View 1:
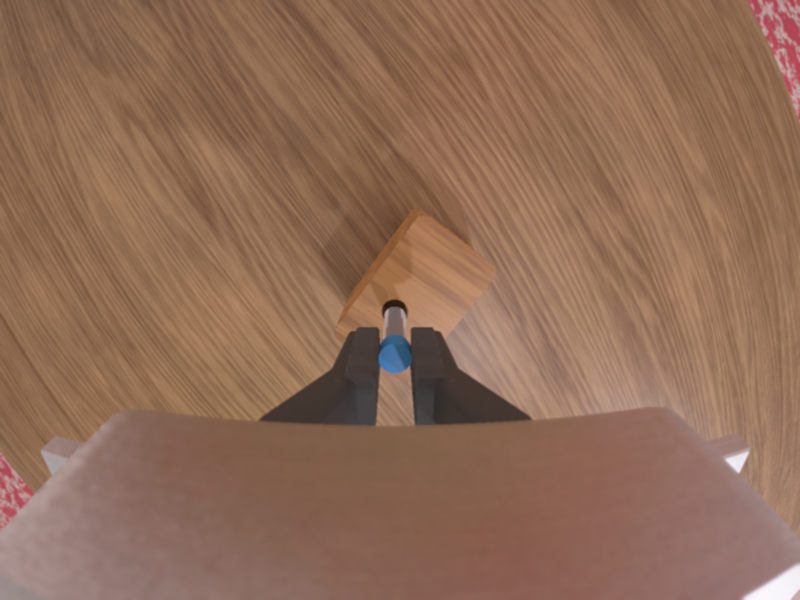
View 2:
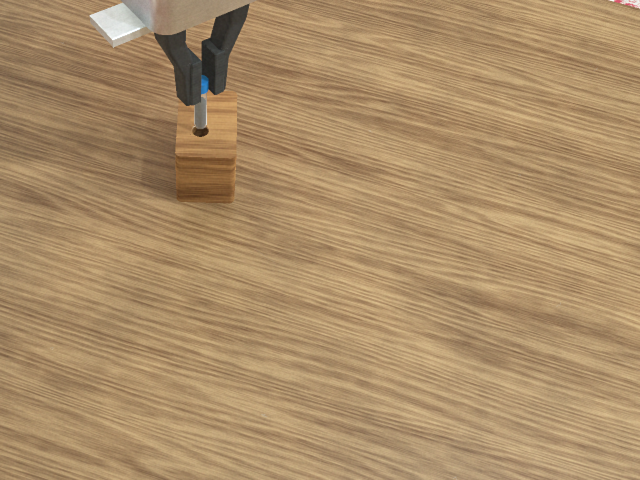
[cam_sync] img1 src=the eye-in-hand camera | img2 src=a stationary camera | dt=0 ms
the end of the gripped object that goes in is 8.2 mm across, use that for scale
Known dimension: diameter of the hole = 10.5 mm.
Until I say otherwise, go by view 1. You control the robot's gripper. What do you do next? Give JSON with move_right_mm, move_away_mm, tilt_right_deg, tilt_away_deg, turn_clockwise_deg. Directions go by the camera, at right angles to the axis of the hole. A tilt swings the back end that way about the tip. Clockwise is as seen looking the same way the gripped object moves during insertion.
{"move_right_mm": -0.2, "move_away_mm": 0.1, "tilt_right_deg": 0, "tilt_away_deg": 0, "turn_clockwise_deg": 0}
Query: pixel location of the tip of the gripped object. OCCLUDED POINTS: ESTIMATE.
[394, 315]
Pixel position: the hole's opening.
[394, 312]
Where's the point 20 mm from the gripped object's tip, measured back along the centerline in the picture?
[395, 335]
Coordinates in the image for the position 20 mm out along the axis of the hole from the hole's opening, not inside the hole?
[394, 330]
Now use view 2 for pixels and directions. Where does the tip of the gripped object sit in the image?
[200, 125]
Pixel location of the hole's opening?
[200, 130]
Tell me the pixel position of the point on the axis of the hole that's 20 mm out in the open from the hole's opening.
[200, 108]
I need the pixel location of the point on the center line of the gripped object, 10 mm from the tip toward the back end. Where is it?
[200, 114]
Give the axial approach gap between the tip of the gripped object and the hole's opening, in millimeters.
5 mm
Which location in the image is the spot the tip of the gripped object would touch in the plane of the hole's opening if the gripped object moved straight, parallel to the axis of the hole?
[200, 130]
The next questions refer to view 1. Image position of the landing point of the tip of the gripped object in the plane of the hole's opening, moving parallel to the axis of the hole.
[394, 312]
